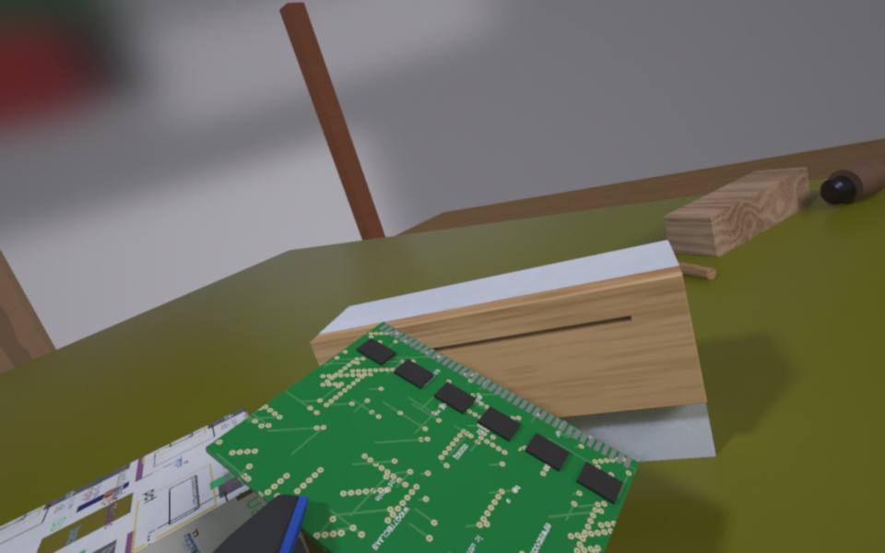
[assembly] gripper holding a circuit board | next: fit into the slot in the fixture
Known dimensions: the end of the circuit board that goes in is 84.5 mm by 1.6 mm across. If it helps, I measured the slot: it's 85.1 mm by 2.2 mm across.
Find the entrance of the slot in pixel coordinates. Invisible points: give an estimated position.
x=505, y=339
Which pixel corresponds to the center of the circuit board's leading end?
x=496, y=385
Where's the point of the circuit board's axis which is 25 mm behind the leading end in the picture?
x=450, y=438
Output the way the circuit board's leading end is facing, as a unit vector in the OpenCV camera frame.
[0.55, -0.38, 0.75]
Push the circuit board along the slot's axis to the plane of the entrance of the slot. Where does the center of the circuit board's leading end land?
x=513, y=335
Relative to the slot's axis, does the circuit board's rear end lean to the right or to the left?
left
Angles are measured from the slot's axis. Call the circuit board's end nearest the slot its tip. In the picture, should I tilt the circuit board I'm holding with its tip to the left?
Yes
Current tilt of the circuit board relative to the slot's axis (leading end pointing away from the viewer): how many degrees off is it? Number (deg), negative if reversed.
-9.8
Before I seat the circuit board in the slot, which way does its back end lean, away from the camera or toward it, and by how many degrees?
Away from the camera, by 9.8 degrees.
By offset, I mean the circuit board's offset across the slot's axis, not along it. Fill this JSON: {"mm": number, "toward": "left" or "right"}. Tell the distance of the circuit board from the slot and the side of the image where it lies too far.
{"mm": 2.1, "toward": "right"}
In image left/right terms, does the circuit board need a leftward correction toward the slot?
Yes
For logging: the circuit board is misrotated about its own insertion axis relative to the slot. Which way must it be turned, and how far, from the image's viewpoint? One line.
counterclockwise 30.4 degrees
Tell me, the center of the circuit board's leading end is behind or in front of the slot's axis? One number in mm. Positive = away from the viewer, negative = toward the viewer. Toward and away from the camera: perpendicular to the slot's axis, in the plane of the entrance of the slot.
-2.4
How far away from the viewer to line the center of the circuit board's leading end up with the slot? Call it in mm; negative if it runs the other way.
2.4
